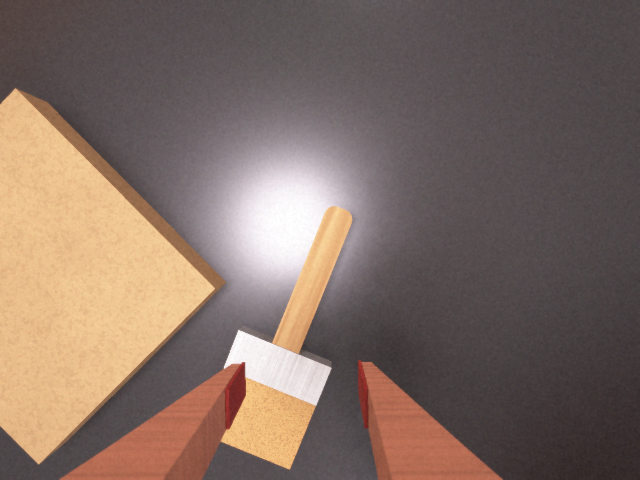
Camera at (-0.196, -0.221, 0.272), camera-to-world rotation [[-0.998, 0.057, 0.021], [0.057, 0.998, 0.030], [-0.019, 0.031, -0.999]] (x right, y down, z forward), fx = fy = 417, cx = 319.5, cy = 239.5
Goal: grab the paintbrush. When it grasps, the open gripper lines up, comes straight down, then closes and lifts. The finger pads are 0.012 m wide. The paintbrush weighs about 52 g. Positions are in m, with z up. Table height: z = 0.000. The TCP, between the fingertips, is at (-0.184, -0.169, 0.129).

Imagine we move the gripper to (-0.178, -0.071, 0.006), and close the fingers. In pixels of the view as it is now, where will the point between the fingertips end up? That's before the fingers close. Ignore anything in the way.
(313, 459)

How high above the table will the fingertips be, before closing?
0.006 m

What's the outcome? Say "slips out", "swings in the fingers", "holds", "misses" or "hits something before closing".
hits something before closing
